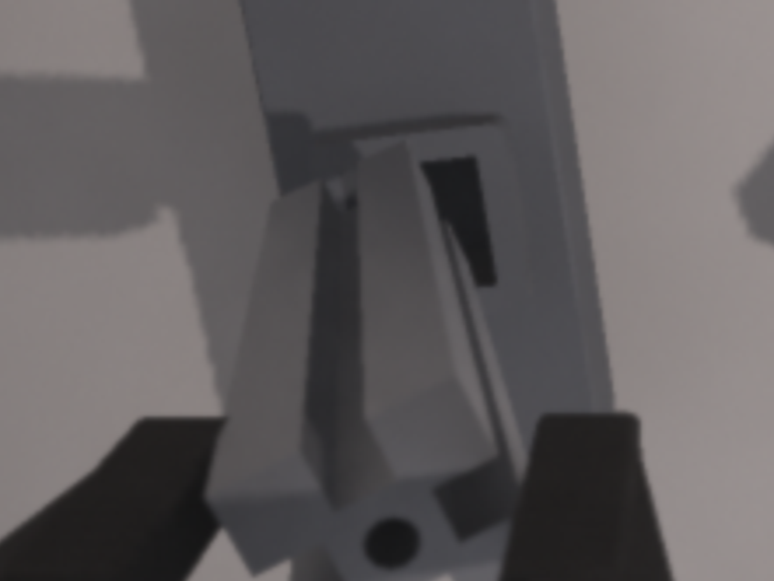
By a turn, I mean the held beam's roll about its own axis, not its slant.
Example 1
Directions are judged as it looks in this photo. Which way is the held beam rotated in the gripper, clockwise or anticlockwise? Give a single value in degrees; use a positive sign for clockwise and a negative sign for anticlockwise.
-23
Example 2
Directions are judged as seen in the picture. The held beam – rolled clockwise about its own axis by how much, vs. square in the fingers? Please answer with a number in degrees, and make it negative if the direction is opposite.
-23
